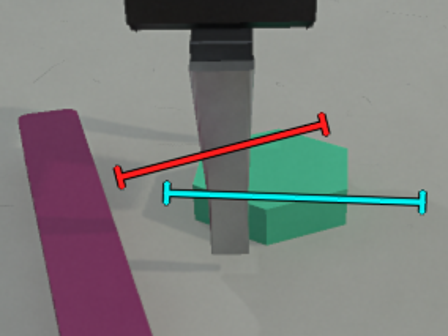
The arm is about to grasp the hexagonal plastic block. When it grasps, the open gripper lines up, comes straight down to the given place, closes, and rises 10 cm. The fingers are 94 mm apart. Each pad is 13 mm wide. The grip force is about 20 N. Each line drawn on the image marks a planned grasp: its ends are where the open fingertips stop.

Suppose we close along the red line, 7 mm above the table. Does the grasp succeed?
No.
